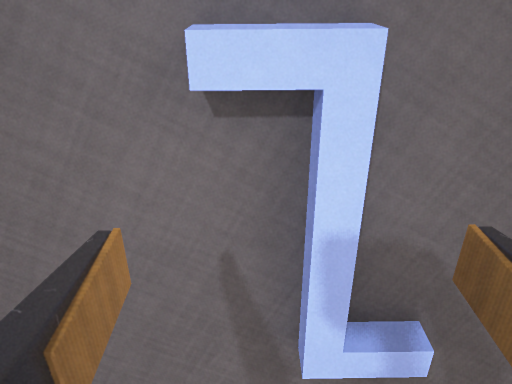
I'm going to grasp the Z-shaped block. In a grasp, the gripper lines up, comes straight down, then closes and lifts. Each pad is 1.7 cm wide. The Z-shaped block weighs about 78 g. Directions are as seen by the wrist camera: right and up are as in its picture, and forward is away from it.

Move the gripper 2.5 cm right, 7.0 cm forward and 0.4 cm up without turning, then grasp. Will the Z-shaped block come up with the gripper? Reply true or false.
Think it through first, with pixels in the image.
Open fingertips: (239, 221) and (432, 218)
Their height above the table: 0.5 cm
Way in: clear.
The fingers overlap it by 1.4 cm from their tips.
Width at the pads: 1.7 cm
Once gripped, the pads press on it head-on.
Weight: about 78 g
Center of mass: (330, 232), 0.4 cm horizontally from the middle of where it's gripped
The pads can hold that.
Answer: true
